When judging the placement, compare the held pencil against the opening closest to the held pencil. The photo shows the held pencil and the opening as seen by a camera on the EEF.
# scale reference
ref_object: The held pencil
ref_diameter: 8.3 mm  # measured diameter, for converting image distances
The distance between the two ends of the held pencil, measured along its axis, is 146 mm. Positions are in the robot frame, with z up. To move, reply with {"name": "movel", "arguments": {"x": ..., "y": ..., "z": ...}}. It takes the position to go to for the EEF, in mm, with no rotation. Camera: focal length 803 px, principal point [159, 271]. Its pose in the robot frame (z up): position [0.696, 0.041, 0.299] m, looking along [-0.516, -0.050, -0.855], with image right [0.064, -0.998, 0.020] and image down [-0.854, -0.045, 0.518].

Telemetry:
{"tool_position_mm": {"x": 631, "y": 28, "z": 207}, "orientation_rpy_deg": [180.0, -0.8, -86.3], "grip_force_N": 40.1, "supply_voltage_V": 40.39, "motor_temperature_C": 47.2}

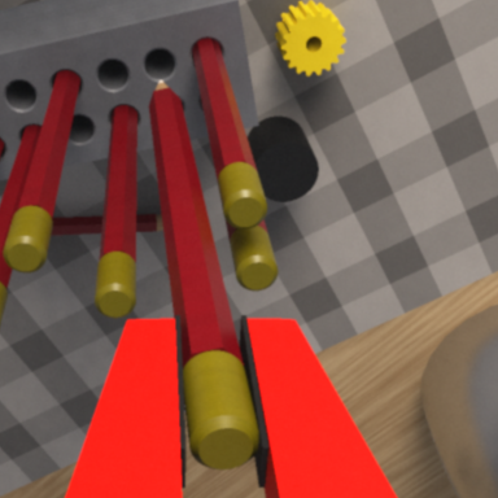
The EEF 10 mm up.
{"name": "movel", "arguments": {"x": 631, "y": 28, "z": 217}}
